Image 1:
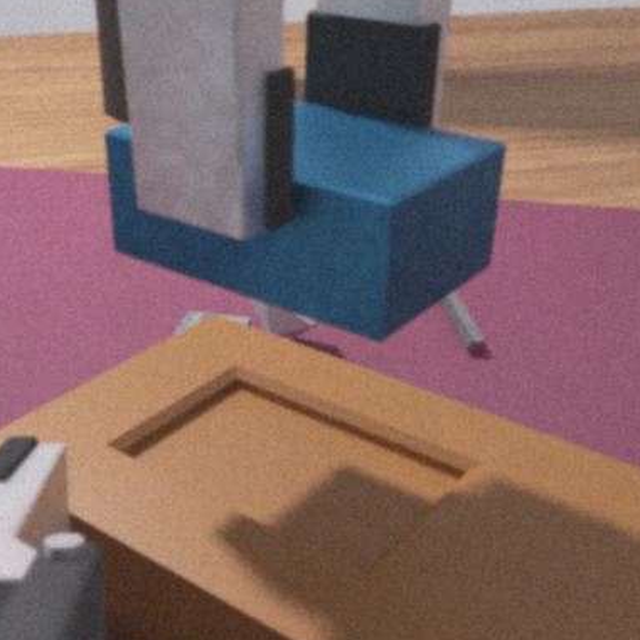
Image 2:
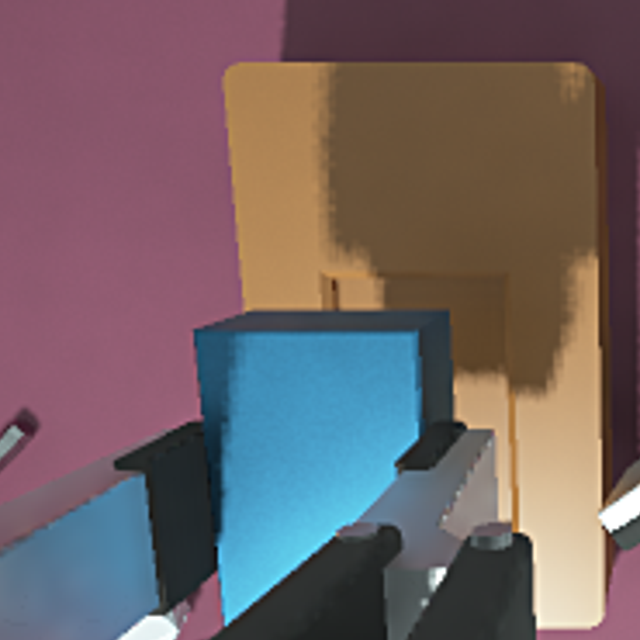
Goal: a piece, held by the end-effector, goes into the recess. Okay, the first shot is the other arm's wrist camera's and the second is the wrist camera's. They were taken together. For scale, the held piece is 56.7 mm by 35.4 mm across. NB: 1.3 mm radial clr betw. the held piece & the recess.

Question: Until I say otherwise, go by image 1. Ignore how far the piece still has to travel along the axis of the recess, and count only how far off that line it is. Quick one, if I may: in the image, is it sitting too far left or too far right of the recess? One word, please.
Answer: right
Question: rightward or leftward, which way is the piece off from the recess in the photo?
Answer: rightward
